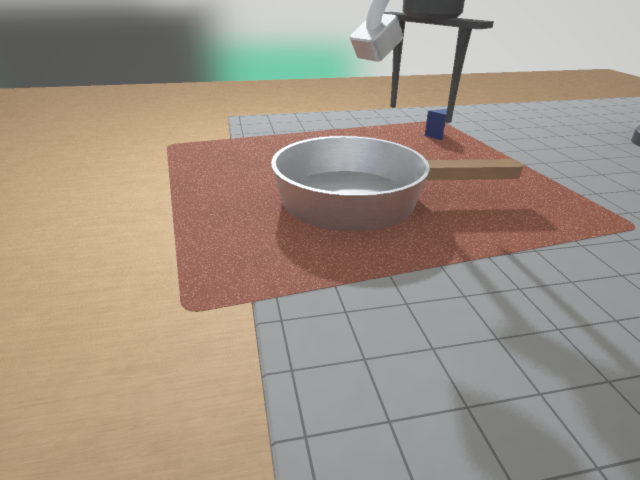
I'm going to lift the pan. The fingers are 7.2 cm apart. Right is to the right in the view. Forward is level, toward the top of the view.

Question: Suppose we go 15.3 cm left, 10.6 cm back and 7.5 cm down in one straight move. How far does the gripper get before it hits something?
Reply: About 16.0 cm
